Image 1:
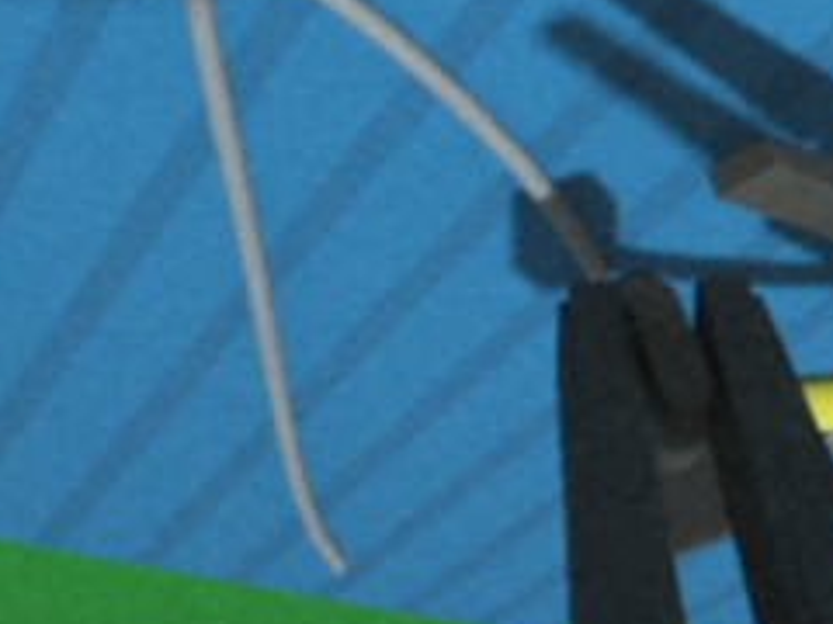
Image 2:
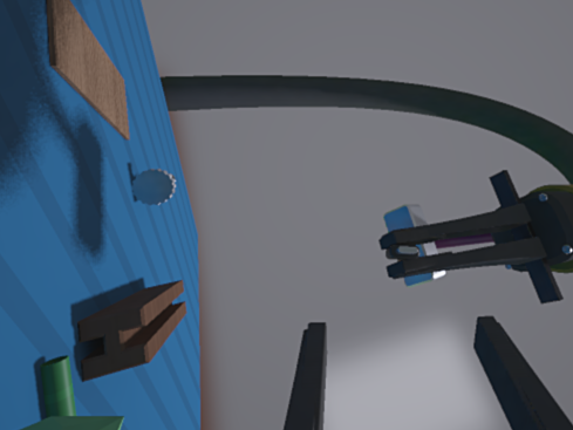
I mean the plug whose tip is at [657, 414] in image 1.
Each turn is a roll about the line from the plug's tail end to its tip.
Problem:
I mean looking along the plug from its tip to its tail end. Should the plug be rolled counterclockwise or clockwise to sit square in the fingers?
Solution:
counterclockwise
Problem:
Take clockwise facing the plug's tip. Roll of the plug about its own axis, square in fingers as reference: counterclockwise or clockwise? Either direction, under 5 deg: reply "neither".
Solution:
clockwise
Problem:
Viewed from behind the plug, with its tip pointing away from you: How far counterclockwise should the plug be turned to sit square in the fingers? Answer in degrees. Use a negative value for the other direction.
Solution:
-16
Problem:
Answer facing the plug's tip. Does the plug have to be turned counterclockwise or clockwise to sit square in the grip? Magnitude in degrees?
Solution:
counterclockwise, 16 deg
